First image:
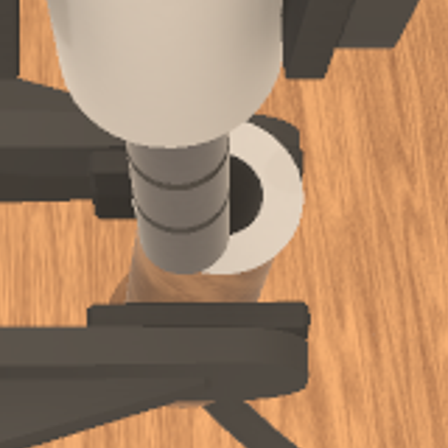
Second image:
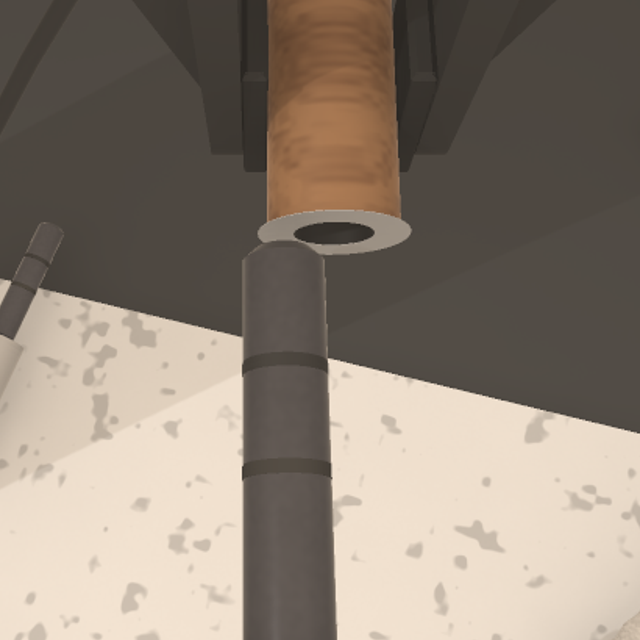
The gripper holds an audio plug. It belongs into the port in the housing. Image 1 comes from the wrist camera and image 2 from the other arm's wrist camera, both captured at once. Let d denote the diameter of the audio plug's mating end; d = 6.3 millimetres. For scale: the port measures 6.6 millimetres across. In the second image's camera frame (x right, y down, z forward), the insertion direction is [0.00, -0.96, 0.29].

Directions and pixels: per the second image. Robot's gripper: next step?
Tilt the audio plug's tail end 6° away from the viewer, pivoting on its tip. Move the audio plug 4 mm to the right and 3 mm away from the viewer. Then slide it straight in.
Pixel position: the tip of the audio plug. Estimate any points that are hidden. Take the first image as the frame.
(184, 236)
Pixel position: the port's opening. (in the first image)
(217, 194)
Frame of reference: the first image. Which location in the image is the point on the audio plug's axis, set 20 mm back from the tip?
(175, 120)
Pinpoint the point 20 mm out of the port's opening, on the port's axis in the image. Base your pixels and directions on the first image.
(249, 75)
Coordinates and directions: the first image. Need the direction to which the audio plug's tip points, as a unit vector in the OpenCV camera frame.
[0.14, 0.36, 0.92]
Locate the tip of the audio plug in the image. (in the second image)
(283, 251)
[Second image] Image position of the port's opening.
(334, 233)
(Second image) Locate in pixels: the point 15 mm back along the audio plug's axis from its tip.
(286, 444)
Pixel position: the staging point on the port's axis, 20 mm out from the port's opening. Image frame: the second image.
(339, 488)
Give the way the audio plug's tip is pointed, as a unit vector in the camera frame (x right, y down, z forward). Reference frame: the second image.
[-0.01, -0.92, 0.39]
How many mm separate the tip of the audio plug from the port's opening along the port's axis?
2 mm
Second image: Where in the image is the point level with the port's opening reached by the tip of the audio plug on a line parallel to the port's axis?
(283, 223)
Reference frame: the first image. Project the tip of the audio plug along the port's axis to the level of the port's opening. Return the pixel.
(182, 247)
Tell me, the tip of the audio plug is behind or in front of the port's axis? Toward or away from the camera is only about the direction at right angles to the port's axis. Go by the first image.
in front
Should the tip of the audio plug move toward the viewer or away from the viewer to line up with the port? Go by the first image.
away
